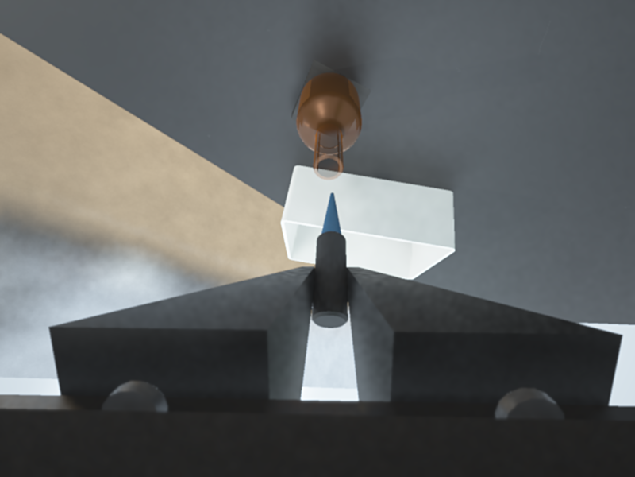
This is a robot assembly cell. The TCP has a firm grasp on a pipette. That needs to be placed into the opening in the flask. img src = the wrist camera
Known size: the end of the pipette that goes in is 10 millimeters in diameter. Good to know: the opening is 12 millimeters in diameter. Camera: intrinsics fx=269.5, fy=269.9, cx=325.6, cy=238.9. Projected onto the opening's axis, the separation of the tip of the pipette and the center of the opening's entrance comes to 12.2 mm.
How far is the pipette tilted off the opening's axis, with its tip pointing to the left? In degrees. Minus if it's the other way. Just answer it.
-1
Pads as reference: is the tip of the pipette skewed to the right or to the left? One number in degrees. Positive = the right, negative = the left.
1
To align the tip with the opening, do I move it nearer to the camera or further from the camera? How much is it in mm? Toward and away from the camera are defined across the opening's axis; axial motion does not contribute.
nearer, 7 mm
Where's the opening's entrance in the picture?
(328, 168)
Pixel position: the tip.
(332, 194)
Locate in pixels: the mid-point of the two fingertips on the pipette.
(330, 276)
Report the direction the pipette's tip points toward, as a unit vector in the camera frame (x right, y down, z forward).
[0.03, -0.77, 0.64]
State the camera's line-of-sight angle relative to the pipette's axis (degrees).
41°
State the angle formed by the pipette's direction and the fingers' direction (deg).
41°
